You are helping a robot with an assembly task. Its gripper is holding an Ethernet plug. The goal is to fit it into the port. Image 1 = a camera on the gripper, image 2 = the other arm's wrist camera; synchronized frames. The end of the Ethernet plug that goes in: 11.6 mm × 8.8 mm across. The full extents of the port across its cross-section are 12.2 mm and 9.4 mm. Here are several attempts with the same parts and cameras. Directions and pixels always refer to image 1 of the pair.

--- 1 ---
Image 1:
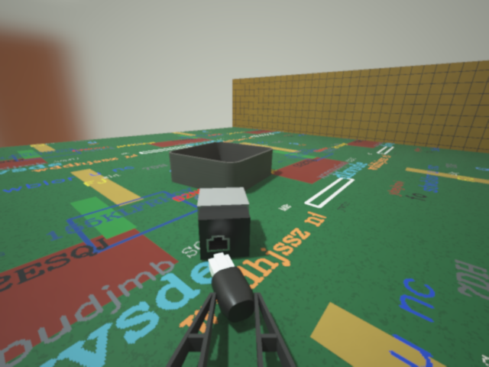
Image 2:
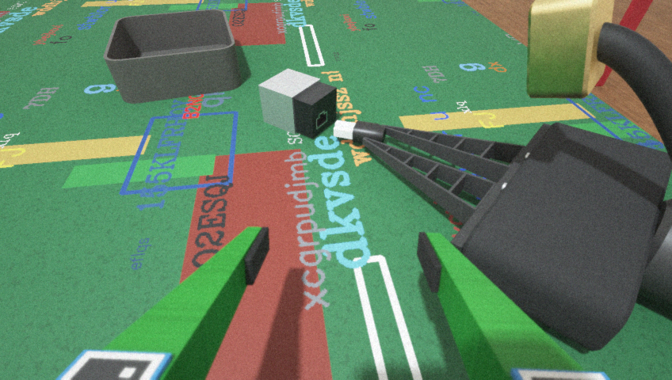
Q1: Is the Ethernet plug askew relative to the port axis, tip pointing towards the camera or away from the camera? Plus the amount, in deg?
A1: 2° away

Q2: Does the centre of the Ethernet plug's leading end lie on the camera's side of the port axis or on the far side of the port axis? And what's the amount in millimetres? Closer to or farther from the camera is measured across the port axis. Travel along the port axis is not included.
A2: 2.2 mm to the far side

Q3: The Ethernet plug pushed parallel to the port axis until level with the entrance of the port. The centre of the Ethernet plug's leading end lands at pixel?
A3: (218, 247)

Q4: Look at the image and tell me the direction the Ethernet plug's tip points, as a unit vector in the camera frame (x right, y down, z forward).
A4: [-0.38, -0.28, 0.88]

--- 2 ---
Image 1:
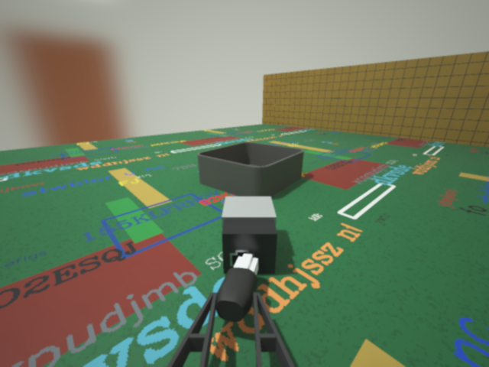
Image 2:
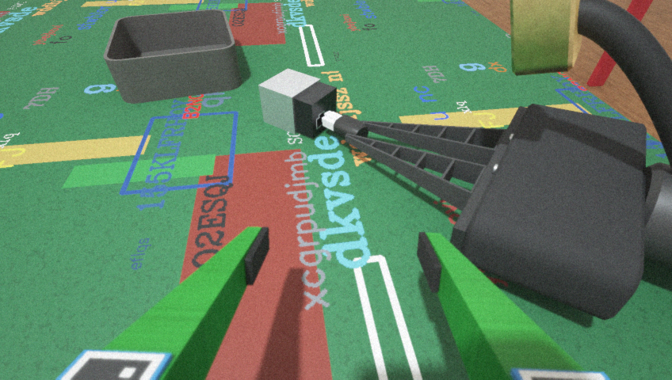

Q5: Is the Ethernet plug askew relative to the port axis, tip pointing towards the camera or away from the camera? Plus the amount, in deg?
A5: 6° away

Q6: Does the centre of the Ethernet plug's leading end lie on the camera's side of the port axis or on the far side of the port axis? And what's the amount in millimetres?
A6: 0.7 mm to the camera's side

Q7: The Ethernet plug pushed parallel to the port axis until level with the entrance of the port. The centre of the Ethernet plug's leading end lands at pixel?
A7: (248, 258)

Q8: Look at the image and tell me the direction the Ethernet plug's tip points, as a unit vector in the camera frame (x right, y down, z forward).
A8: [0.24, -0.24, 0.94]

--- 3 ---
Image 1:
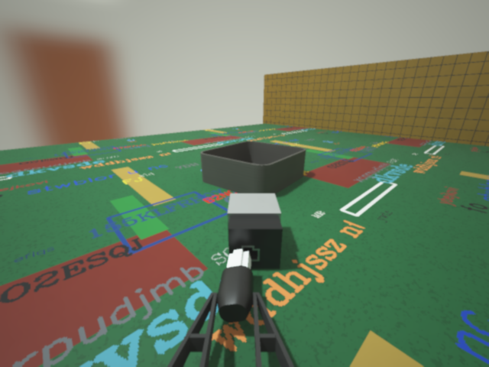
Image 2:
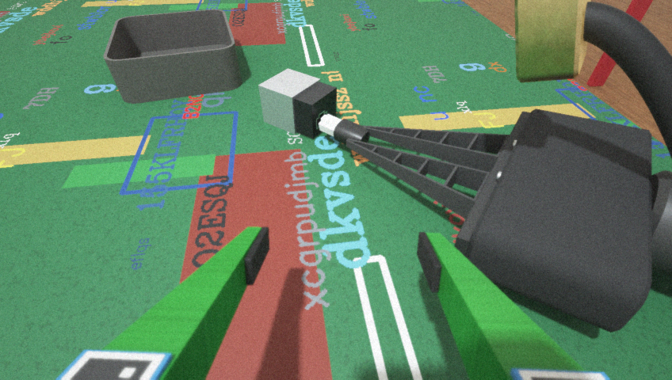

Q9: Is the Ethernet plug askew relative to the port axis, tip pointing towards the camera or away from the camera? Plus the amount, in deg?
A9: 0°

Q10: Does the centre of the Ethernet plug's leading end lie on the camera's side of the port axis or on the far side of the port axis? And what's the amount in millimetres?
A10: 2.6 mm to the camera's side

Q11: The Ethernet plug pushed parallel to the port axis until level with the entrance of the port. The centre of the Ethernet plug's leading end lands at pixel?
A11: (240, 251)

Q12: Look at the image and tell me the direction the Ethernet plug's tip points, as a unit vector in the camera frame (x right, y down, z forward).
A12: [0.07, -0.36, 0.93]

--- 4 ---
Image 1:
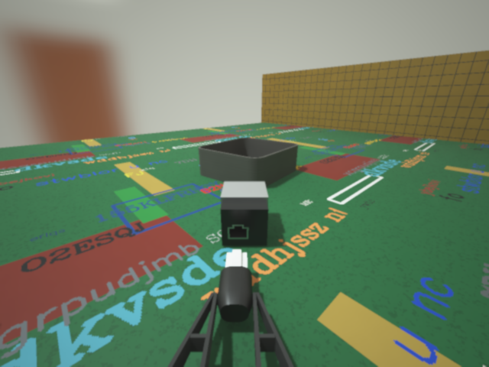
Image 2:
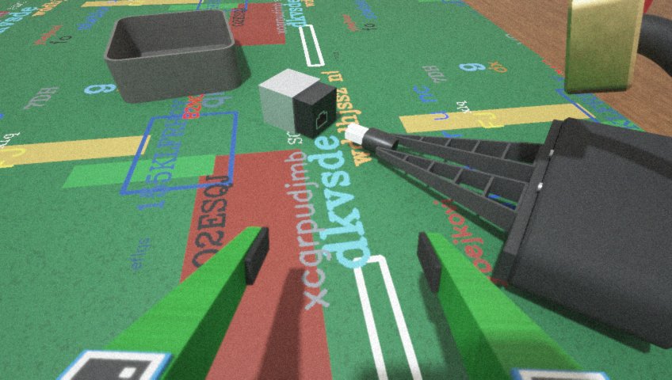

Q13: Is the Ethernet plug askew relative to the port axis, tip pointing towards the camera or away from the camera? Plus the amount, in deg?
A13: 0°

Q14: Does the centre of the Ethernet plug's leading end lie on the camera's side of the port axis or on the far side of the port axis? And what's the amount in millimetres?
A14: 0.0 mm

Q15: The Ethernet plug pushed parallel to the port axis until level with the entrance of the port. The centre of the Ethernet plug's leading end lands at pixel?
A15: (238, 233)

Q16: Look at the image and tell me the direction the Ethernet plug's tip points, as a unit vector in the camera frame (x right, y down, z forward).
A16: [0.00, -0.36, 0.93]

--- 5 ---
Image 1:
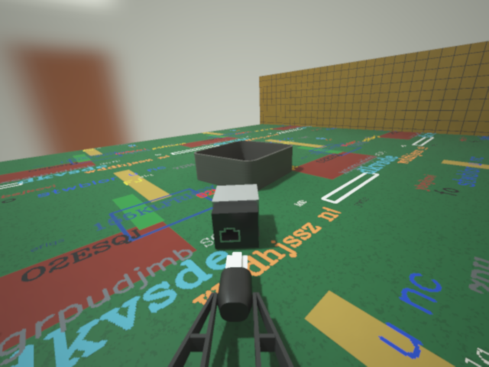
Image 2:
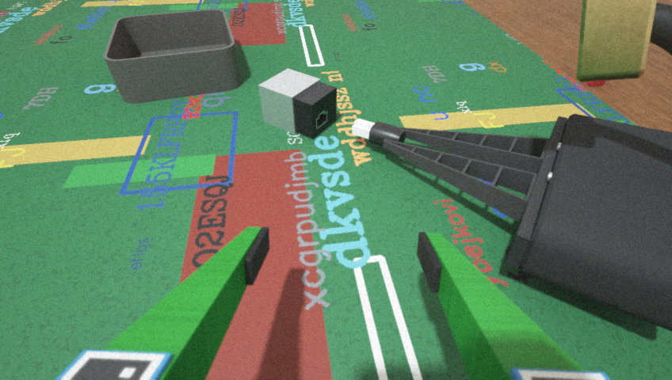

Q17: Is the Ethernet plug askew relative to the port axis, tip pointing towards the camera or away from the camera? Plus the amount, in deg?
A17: 4° away

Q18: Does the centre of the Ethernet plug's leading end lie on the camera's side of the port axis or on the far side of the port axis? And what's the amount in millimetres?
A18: 1.9 mm to the camera's side

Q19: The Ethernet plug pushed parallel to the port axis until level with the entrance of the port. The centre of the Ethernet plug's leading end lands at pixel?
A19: (238, 234)

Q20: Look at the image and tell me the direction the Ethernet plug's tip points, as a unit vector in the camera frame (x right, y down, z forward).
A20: [0.00, -0.28, 0.96]
